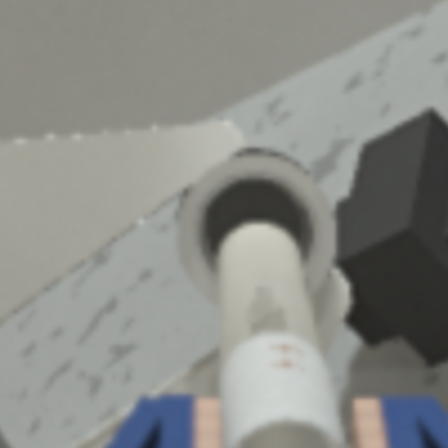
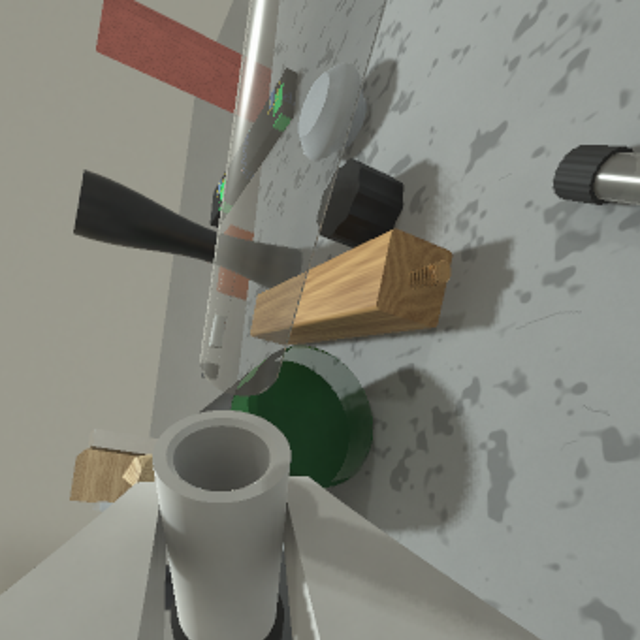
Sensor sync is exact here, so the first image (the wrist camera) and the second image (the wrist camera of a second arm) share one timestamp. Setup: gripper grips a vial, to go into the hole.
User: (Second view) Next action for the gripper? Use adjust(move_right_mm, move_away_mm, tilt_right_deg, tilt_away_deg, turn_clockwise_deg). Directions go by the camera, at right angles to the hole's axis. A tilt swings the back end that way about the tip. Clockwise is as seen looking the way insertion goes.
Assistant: adjust(-2.1, 1.3, -10, 5, 0)
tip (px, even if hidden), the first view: (258, 263)
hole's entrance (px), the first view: (256, 235)
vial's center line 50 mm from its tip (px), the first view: (281, 431)
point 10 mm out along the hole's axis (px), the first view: (257, 237)
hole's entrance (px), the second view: (221, 451)
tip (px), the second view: (238, 372)
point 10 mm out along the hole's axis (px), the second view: (219, 385)
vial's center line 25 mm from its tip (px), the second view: (298, 90)
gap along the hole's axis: 12.5 mm
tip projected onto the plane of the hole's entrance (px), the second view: (238, 457)
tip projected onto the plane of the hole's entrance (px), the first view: (257, 258)
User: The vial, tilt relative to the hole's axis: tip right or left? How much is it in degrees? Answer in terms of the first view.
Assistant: left, 1 deg
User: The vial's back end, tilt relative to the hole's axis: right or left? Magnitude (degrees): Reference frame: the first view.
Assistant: right, 1 deg
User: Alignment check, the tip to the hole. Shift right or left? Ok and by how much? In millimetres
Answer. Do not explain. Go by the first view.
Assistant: left, 0.1 mm
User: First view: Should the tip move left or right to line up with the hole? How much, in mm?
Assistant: left, 0.1 mm
